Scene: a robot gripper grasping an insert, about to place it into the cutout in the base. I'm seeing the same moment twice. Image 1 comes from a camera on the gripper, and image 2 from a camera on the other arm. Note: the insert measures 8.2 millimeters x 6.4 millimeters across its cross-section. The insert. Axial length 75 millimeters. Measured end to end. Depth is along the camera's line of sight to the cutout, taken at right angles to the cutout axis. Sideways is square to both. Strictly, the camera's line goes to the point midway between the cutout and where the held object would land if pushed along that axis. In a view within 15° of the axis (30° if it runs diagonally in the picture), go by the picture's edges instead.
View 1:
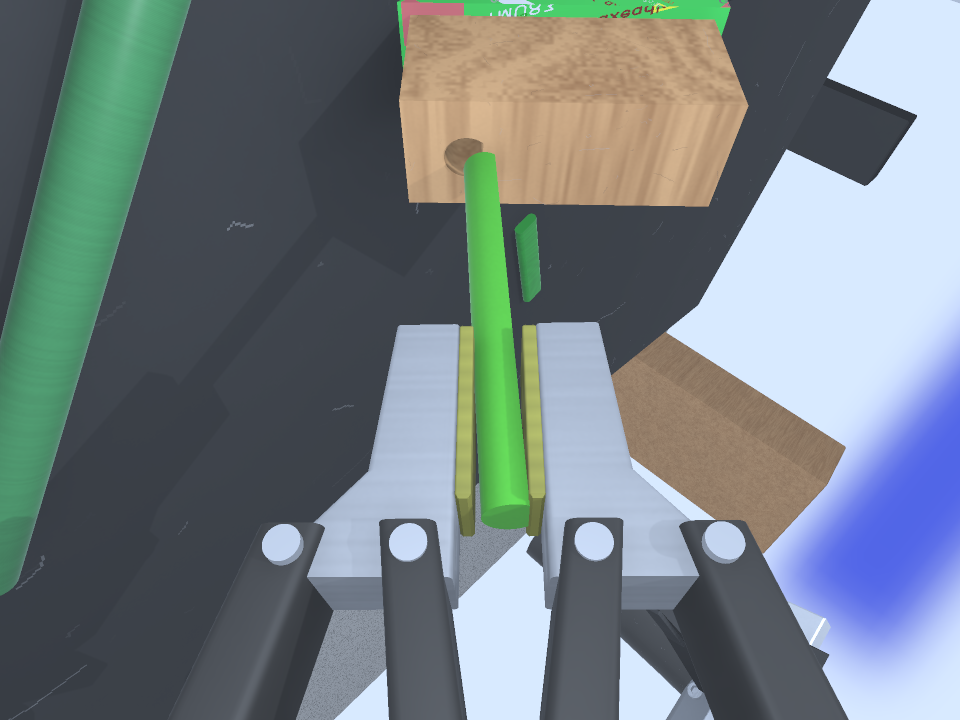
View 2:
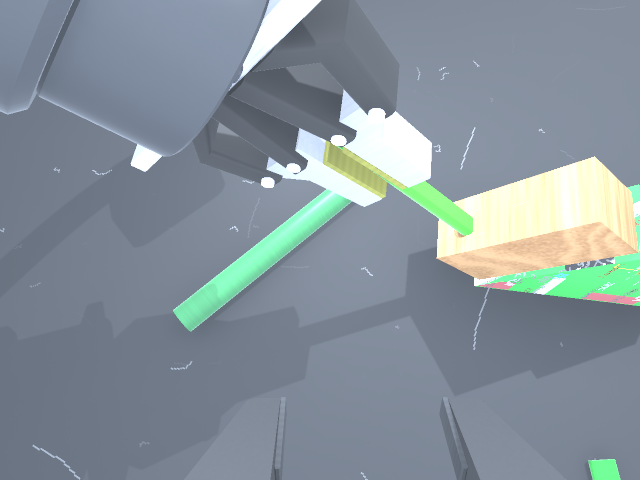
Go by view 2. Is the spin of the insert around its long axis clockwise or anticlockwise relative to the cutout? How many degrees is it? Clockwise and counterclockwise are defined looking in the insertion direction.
Anticlockwise, 3 degrees

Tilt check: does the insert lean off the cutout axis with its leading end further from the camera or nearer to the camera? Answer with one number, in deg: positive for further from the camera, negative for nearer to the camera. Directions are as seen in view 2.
1

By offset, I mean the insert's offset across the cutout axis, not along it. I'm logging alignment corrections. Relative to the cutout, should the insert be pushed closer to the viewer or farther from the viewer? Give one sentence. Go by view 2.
It should be pushed farther from the viewer.

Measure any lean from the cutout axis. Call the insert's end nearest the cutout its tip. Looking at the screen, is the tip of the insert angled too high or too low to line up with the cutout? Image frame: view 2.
Too low

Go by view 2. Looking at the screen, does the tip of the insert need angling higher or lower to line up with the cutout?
Higher
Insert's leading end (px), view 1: (483, 169)
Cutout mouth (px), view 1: (467, 159)
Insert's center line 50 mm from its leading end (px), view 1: (499, 367)
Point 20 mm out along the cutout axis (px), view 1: (465, 228)
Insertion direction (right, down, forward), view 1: [0.01, -0.82, 0.58]
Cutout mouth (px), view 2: (462, 226)
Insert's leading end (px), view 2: (467, 226)
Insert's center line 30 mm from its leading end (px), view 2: (423, 193)
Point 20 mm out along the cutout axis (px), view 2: (432, 208)
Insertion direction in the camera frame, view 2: [0.77, 0.34, 0.55]
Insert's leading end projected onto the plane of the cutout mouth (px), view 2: (469, 227)
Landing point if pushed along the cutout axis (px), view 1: (483, 164)

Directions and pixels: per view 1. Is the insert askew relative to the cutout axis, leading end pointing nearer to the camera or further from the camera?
Further

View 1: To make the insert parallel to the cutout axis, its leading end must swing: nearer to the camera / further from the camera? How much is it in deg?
Nearer, 2 degrees

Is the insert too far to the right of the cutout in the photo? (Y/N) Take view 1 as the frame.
Y
